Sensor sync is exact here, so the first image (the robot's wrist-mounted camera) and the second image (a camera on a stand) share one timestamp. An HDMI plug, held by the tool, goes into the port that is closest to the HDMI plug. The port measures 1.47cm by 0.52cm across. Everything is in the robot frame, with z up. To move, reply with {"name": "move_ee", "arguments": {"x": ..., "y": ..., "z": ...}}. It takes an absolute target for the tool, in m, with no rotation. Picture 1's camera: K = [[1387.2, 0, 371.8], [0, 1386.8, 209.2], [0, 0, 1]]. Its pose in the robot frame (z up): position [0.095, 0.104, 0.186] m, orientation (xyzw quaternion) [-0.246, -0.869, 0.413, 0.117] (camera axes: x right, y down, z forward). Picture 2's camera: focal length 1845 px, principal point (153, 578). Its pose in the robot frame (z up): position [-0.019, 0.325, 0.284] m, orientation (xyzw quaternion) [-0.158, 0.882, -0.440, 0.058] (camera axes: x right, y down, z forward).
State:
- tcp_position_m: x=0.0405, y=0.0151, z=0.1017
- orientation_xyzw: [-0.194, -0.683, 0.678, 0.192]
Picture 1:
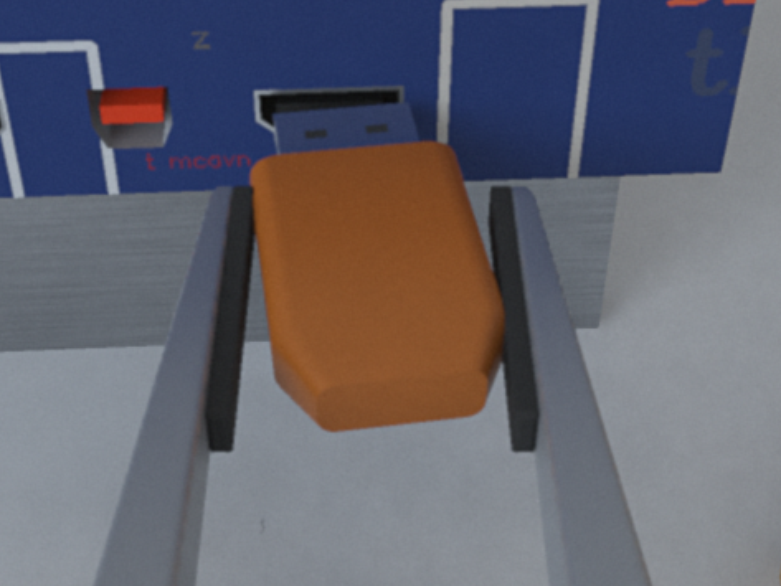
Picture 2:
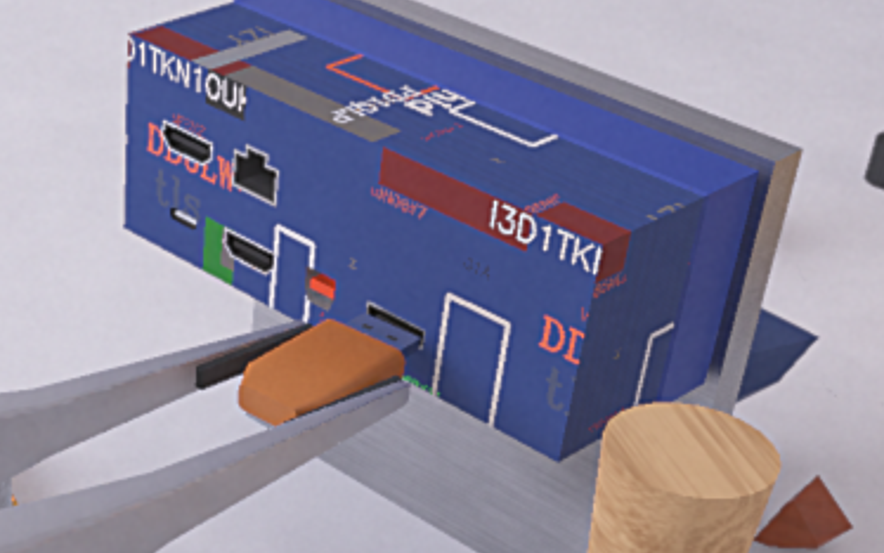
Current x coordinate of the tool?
0.0405 m

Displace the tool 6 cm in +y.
{"name": "move_ee", "arguments": {"x": 0.0405, "y": 0.0751, "z": 0.1017}}
